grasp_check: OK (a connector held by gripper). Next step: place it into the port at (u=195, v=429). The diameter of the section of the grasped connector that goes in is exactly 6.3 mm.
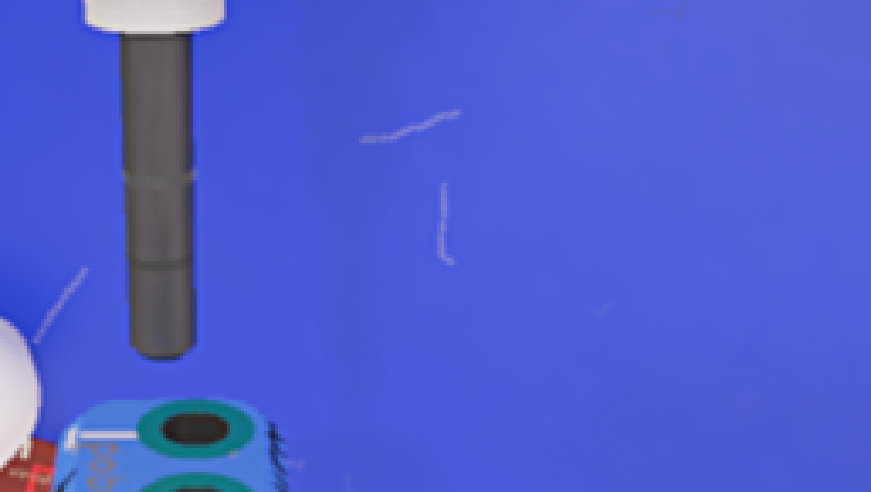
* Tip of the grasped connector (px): (163,352)
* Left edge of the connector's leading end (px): (139,352)
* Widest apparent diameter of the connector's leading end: 46 px
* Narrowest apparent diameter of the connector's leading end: 18 px
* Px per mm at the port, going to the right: 10.5
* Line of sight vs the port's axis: 60°
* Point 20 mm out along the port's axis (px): (193,228)
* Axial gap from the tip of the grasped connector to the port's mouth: 6.1 mm
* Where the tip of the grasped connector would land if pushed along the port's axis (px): (164,408)
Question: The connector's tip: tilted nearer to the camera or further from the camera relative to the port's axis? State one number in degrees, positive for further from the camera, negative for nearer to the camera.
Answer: -5
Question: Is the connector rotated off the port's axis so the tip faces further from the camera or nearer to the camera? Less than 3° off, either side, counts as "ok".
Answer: Nearer
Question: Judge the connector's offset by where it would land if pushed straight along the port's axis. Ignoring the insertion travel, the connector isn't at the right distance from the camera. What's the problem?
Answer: It's too far from the camera.
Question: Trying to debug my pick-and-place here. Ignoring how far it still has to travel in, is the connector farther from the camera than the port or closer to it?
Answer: Farther
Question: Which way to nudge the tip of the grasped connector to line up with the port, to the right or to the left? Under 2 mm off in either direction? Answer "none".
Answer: Right
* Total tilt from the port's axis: 5°
